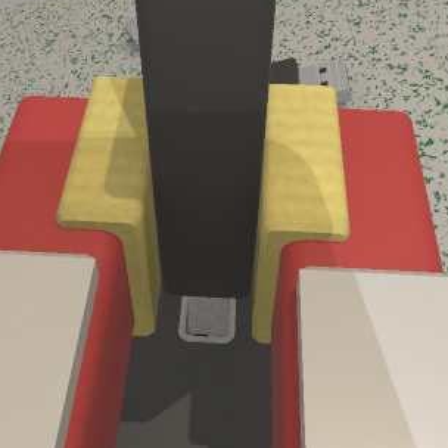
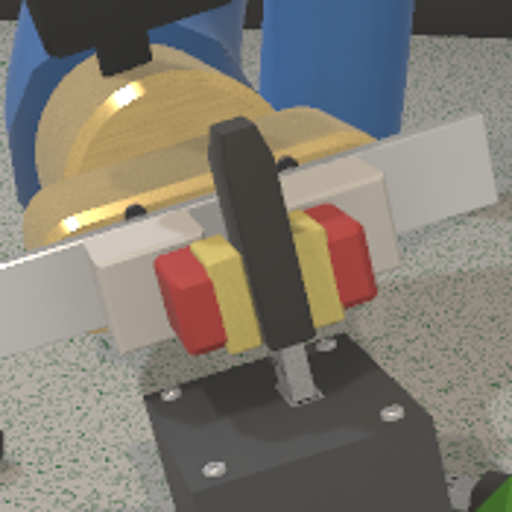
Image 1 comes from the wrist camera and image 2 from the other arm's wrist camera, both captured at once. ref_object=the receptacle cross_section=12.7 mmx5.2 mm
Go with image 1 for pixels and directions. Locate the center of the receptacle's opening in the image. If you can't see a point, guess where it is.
(209, 290)
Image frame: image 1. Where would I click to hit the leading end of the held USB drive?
(211, 291)
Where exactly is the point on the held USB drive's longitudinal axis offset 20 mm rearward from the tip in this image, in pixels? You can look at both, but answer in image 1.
(211, 185)
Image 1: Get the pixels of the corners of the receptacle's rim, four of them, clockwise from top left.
(192, 246), (232, 248), (228, 337), (184, 335)
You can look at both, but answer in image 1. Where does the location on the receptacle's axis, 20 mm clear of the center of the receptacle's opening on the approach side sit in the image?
(209, 184)
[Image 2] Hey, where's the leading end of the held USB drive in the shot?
(297, 390)
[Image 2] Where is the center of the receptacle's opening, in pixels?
(298, 391)
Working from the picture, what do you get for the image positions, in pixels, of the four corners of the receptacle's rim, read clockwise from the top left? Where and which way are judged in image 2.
(278, 385), (303, 377), (320, 397), (294, 405)
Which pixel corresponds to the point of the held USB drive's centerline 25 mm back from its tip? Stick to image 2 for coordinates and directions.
(267, 270)
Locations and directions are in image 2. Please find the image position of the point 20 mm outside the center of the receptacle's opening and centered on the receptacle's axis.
(275, 295)
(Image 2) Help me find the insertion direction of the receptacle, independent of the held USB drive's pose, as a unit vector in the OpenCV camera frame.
[0.28, 0.89, 0.37]
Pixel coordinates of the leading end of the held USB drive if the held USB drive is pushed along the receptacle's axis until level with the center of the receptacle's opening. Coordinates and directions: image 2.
(297, 391)
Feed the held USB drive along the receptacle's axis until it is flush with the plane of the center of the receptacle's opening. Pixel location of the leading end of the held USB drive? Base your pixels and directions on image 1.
(211, 291)
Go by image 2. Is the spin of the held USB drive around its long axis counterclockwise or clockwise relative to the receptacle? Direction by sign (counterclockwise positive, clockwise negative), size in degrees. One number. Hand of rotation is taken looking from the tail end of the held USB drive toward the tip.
0
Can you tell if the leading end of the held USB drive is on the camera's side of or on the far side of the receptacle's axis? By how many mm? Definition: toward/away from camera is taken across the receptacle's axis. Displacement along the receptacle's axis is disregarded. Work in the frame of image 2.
0 mm
